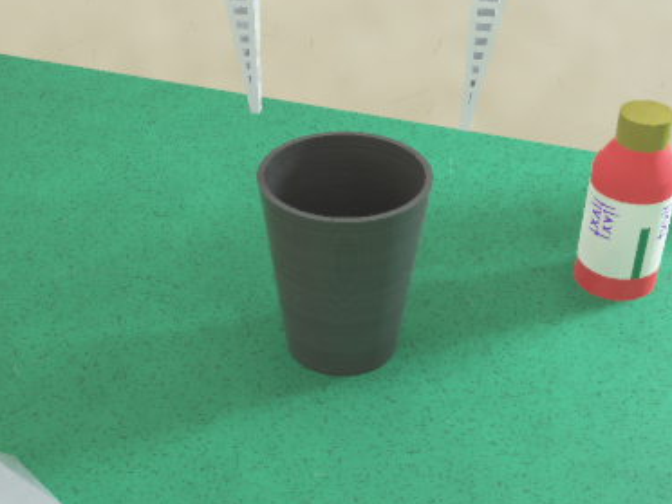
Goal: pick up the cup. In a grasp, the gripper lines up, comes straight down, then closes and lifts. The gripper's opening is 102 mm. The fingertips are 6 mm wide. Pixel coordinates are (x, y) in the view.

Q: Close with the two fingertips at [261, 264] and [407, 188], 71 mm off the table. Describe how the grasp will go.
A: It's held firmly, and lifts cleanly.
